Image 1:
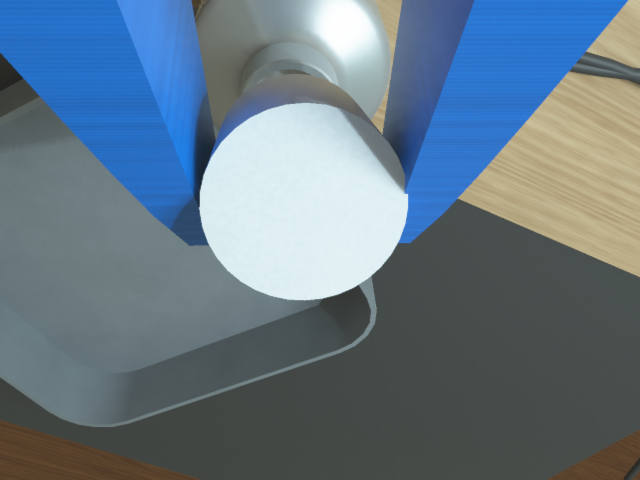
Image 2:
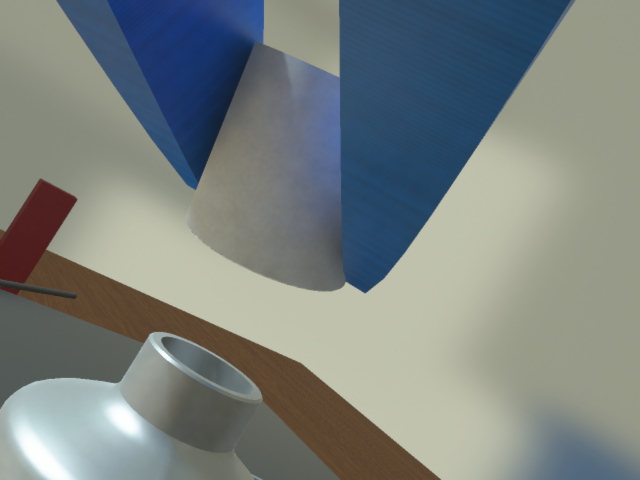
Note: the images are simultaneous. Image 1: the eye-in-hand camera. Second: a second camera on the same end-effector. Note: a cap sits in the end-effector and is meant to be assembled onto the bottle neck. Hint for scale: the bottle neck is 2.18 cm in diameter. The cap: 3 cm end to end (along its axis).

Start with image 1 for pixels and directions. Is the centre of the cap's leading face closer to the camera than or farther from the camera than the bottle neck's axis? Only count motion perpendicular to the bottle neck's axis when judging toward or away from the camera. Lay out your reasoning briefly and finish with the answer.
Image 1: leading end at [296, 153], bottle neck at [289, 109]
Image 2: leading end at [266, 249], bottle neck at [208, 364]
Let g be the gap along the axis, d the offset away from image 1's camera, and s the offset to the right in image 1
s ≈ 1.1 mm
In image 1 it looks 8.0 mm out along the axis: 0.46 g + 0.89 d - 0.01 s = 8.0
In image 2 it looks 20.7 mm out along the axis: 0.98 g + 0.21 d + 0.07 s = 20.7
Solving: g = 21.5 mm, d = -2.1 mm
Answer: closer

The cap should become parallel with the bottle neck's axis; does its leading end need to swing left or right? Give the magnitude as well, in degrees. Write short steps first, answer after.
Leading end at [296, 153]
20 mm back along its center line: [301, 187]
If it were straight, that would be at [297, 221]
The difference has a component of 4.6 px right
At about 6.48 px/mm, that's 4.6 / 6.48 = 0.7 mm
Its rear end leans asin(0.7 / 20) = 2° that way, so its leading end points left
Answer: right, 2°

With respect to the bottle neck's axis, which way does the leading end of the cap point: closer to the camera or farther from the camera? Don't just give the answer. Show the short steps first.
If it were straight, the cap would be seen about 32° from end-on
It's seen about 15° from end-on
Its rear end leans 32 - 15 = 17° closer to the camera, so its leading end points farther from the camera
Answer: farther

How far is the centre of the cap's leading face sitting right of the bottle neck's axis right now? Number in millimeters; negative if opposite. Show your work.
Leading end at [296, 153], bottle neck at [289, 109]
Gap along the axis ≈ 21.6 mm
Pushed straight on, it lands at [294, 99]
Its miss has a component of 5.2 px right
Scale that way ≈ 4.7 px/mm
Offset = 5.2 / 4.7 = 1.1 mm
Answer: +1.1

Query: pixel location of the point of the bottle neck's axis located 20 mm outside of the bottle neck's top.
[290, 159]

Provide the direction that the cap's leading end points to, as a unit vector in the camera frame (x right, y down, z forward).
[-0.08, -0.39, 0.92]

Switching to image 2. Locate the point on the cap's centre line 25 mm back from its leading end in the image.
[328, 109]

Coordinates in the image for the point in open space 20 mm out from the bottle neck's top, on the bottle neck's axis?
[270, 262]

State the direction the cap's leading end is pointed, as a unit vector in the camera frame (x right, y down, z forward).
[-0.41, 0.89, 0.22]

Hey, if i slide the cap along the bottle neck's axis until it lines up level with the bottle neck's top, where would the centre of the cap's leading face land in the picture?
[198, 361]

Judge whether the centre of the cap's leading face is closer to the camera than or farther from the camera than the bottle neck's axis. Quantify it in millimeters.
closer, 1.8 mm

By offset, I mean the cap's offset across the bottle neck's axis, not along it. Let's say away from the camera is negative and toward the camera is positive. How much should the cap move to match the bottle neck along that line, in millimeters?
-1.8 mm
